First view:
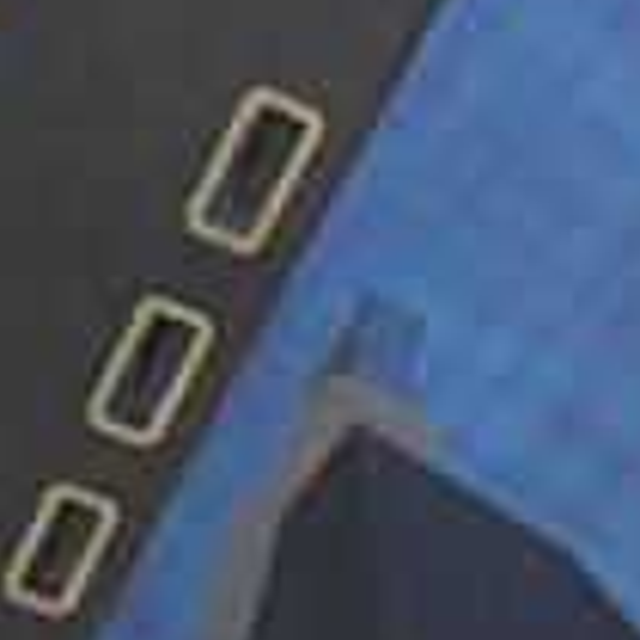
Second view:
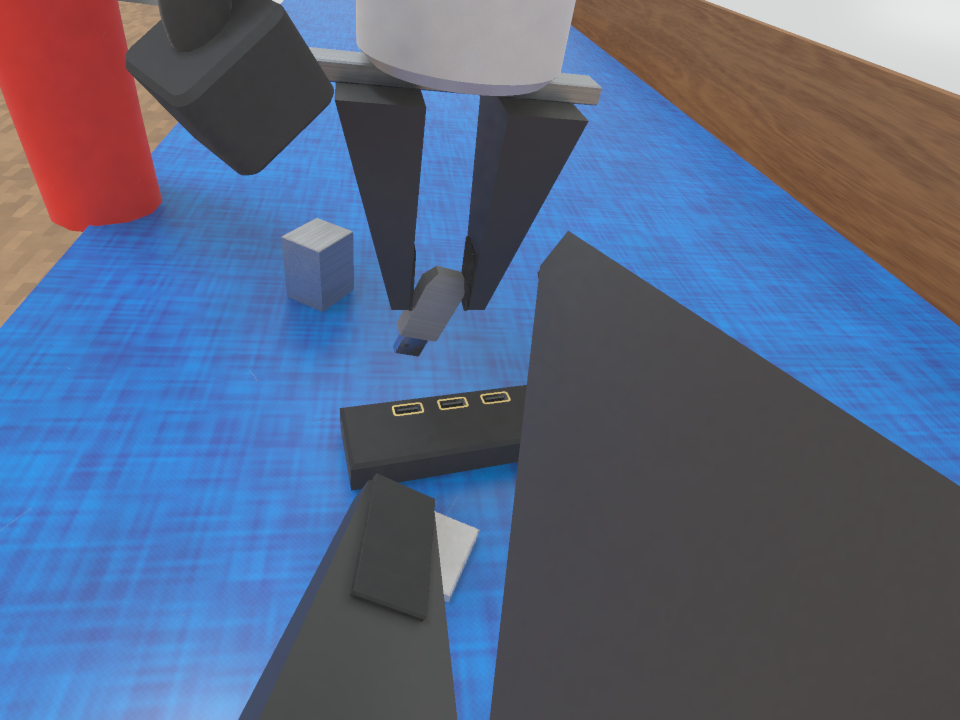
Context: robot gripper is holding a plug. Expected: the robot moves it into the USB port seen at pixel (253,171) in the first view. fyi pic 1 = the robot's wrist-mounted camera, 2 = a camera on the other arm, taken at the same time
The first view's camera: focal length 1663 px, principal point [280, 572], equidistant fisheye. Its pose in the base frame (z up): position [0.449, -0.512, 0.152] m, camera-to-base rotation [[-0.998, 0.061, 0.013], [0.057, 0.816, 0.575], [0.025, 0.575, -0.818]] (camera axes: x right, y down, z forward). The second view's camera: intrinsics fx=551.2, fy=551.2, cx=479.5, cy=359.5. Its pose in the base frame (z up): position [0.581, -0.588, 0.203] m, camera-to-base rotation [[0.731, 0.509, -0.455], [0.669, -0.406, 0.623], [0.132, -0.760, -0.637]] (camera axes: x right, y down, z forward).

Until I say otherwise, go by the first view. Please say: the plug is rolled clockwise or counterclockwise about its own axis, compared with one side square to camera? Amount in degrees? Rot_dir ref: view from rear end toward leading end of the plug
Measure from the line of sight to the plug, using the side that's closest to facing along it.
clockwise, 15°
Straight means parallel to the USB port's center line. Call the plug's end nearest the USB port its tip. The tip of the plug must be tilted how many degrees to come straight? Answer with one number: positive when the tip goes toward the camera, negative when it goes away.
-13°
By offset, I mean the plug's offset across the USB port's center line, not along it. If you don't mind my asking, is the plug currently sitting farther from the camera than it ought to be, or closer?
farther
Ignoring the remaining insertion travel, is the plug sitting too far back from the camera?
Yes.
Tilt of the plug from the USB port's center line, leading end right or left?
right
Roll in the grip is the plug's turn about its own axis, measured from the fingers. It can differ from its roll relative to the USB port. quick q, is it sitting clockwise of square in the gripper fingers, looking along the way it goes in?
no
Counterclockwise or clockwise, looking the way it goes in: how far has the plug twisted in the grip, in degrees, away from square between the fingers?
counterclockwise, 8 degrees
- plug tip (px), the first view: [364, 354]
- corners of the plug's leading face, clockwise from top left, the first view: [373, 288], [428, 316], [356, 416], [303, 390]
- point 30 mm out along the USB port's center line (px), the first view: [257, 326]
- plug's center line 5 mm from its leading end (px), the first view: [351, 401]
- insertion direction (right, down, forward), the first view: [-0.02, -0.57, 0.82]
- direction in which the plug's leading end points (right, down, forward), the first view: [0.22, -0.75, 0.63]
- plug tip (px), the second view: [405, 351]
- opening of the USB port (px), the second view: [408, 409]
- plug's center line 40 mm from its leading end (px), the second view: [444, 284]
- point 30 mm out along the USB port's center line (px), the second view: [411, 360]
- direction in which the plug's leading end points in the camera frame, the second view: [-0.47, 0.68, 0.57]
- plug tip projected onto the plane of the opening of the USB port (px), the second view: [403, 397]
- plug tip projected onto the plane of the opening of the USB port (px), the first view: [342, 204]
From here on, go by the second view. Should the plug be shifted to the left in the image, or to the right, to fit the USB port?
It should be shifted to the right.
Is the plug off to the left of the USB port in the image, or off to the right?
It's off to the left.
